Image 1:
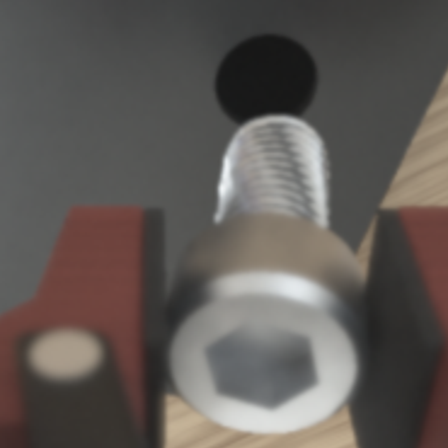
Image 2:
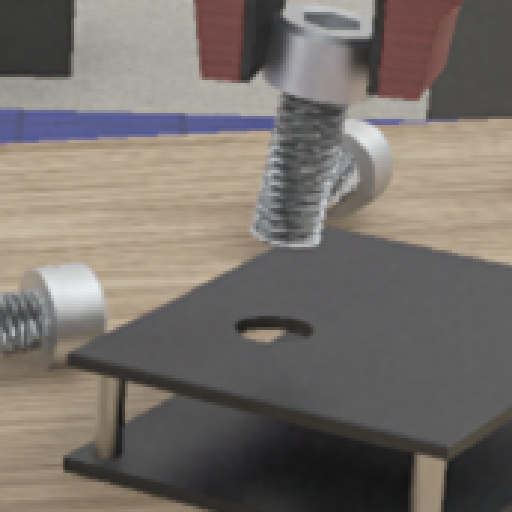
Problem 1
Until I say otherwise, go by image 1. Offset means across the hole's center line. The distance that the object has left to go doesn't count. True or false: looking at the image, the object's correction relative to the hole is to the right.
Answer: True

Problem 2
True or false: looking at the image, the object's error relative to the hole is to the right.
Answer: False

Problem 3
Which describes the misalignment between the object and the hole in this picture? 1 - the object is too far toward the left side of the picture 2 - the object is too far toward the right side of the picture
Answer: 1

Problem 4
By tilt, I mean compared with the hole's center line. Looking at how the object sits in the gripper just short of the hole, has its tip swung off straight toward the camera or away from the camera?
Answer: Its tip has swung 2° away from the camera.

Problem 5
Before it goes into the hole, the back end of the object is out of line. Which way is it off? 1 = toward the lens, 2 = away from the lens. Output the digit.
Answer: 1

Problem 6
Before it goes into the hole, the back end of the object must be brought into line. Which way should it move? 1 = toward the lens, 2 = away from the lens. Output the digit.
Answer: 2

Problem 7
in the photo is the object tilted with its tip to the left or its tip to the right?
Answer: right

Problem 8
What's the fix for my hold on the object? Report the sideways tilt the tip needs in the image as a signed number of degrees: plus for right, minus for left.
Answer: -8°

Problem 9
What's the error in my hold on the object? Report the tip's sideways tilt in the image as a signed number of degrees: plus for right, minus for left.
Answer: 8°

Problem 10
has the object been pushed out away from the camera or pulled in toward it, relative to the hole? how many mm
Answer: pushed out away from the camera, 2.3 mm

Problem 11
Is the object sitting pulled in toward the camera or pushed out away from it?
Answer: Pushed out away from the camera, 2.3 mm.
